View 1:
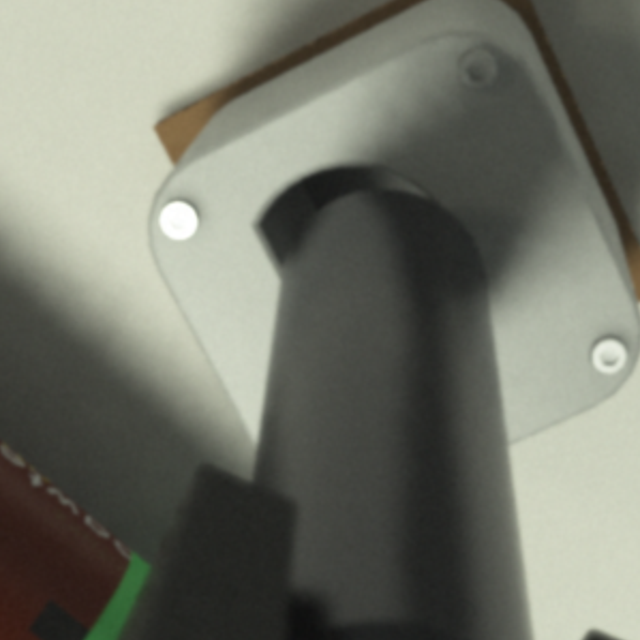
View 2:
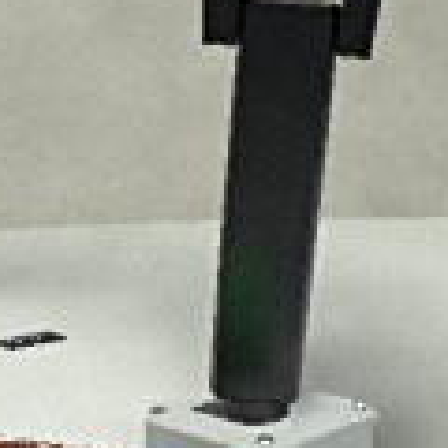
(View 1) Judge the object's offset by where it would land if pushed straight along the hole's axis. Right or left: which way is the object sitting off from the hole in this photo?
right
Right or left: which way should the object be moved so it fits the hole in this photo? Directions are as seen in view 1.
left
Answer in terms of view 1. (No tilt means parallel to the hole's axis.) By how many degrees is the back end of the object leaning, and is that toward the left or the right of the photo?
3°, toward the right.
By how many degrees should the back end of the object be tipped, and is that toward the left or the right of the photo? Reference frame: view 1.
3°, toward the left.
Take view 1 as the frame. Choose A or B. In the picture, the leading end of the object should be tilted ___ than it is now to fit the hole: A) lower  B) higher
A
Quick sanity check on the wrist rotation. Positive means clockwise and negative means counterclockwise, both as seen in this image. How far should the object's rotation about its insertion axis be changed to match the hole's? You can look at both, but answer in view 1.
38°
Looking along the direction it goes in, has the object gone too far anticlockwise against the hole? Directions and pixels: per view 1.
Yes
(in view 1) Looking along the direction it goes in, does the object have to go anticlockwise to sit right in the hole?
No
